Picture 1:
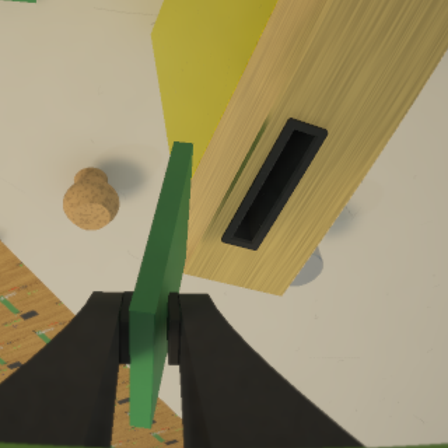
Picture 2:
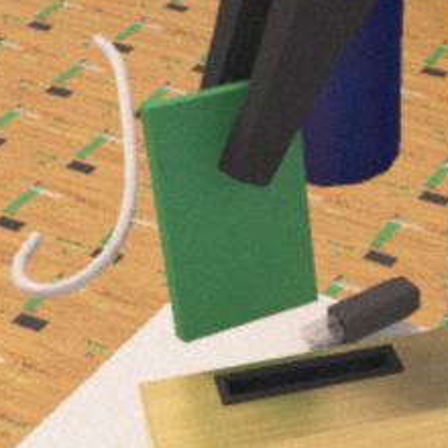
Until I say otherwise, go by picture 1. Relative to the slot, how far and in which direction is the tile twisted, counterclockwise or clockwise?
It's twisted 18° counterclockwise.

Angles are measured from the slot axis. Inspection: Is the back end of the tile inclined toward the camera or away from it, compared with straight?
The back end is inclined 5° toward the camera.

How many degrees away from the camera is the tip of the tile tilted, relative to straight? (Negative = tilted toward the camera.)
5°

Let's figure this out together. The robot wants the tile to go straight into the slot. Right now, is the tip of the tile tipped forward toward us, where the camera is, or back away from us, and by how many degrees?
Back away from us, 5 degrees.

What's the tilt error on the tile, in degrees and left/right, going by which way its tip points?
9° right

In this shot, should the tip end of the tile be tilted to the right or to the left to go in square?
It should be tilted to the left.

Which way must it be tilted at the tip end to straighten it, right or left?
left

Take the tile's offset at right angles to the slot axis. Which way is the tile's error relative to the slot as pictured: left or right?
Left

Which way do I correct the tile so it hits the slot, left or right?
right
